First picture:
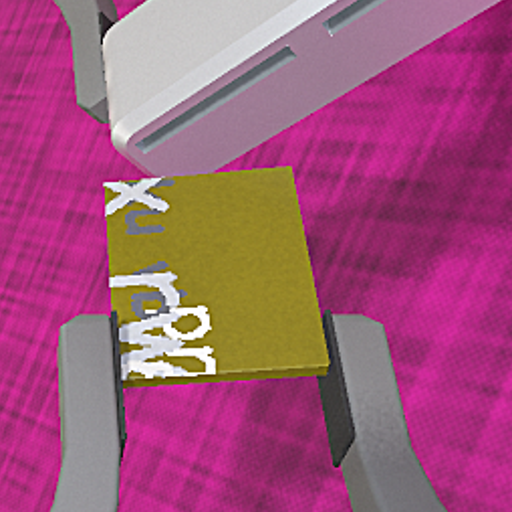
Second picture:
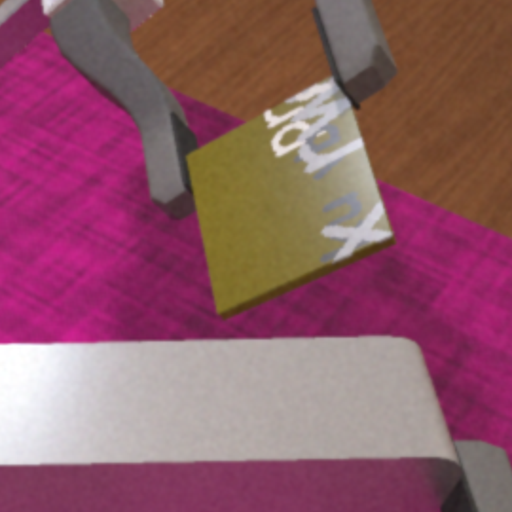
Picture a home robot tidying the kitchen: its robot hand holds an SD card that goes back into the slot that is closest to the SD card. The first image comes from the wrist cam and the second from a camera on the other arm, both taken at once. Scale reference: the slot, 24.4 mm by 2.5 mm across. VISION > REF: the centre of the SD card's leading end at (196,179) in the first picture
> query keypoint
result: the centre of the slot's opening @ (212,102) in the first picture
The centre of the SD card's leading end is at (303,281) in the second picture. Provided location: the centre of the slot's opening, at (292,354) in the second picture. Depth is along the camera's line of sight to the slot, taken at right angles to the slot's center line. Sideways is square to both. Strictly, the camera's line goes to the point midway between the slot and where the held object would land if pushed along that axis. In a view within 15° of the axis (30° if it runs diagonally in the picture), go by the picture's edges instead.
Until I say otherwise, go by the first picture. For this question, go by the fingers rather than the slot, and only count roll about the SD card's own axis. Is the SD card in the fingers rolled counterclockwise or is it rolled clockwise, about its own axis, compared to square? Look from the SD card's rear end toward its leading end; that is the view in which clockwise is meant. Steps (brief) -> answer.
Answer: Across its leading end, its midline runs from (104,187) to (290,170)
Square in the fingers, that would run from (104,178) to (288,180)
So it's rolled about 8° counterclockwise
Final answer: Counterclockwise
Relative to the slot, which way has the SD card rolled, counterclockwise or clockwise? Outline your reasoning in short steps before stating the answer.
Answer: Across its leading end, its midline runs from (104,187) to (290,170)
Matched to the slot, that would run from (123,224) to (276,129)
So it's rolled about 36° clockwise
Final answer: Clockwise
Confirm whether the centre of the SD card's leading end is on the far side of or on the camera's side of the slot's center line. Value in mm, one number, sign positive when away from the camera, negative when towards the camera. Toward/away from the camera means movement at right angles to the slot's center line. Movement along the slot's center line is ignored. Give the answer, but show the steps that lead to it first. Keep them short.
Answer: The first picture: leading end at (196,179), slot at (212,102)
The second picture: leading end at (303,281), slot at (292,354)
Let g be the gap along the axis, d the offset away from the first picture's camera, and s the offset to the right in the first picture
s ≈ -3.6 mm
In the first picture it looks 9.0 mm out along the axis: 0.71 g + 0.71 d + 0.01 s = 9.0
In the second picture it looks 9.2 mm out along the axis: 0.77 g - 0.63 d - 0.05 s = 9.2
Solving: g = 12.2 mm, d = 0.6 mm
Final answer: +0.6
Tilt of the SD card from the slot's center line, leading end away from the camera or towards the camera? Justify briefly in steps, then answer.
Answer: Leading end at (196,179)
30 mm back along its center line: (219,363)
If it were straight, that would be at (225,373)
The difference has a component of 9.7 px towards the camera
At about 4.53 px/mm, that's 9.7 / 4.53 = 2.1 mm
Its rear end leans asin(2.1 / 30) = 4° that way, so its leading end points away from the camera
Final answer: Away
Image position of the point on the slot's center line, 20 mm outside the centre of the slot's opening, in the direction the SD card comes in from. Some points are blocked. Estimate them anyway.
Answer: (231,217)
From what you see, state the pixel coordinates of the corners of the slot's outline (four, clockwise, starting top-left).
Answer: (134,144), (287,45), (297,56), (144,153)
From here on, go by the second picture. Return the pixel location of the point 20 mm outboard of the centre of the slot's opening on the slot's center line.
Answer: (265,248)
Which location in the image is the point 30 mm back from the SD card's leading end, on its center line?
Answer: (264,128)
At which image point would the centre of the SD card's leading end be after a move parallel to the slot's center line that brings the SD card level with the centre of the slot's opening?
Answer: (321,348)
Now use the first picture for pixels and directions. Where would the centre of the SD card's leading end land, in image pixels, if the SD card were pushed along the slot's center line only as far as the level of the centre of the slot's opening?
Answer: (186,111)
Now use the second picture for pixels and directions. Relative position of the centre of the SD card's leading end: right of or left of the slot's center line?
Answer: Right
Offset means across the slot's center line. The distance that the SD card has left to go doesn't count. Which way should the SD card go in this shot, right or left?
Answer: It should go left.
